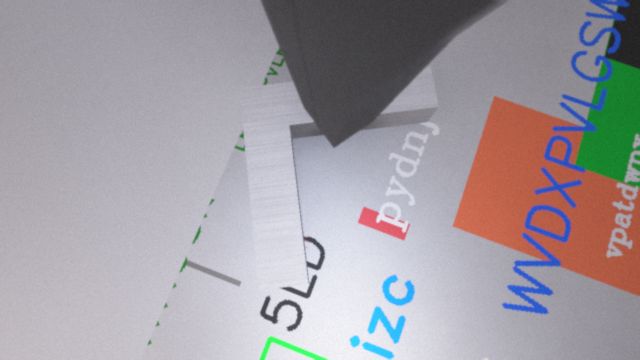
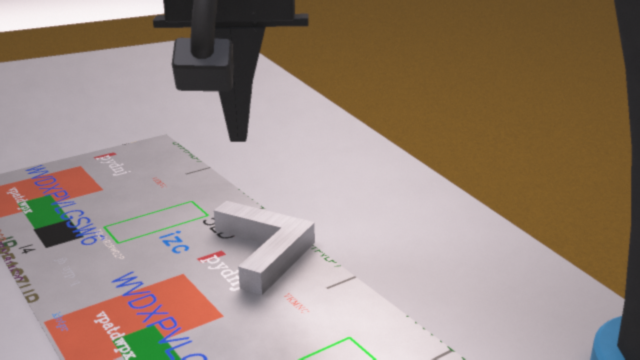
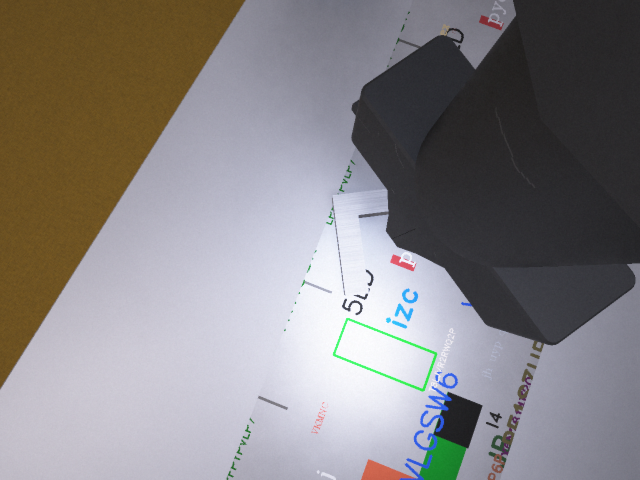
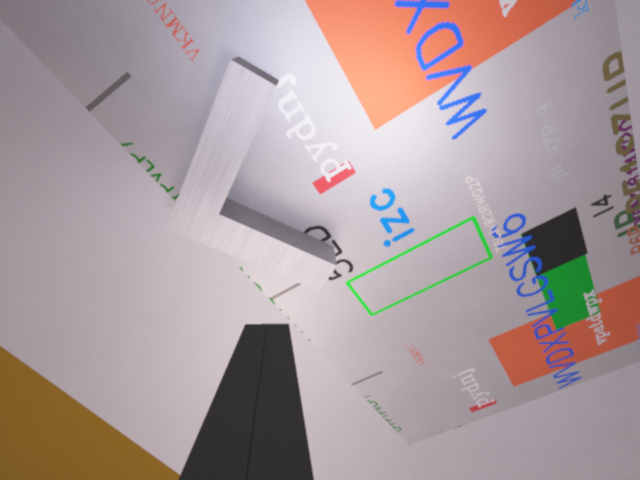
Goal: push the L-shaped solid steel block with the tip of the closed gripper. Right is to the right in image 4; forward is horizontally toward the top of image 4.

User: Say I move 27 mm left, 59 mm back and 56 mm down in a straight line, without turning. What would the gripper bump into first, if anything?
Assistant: Nothing
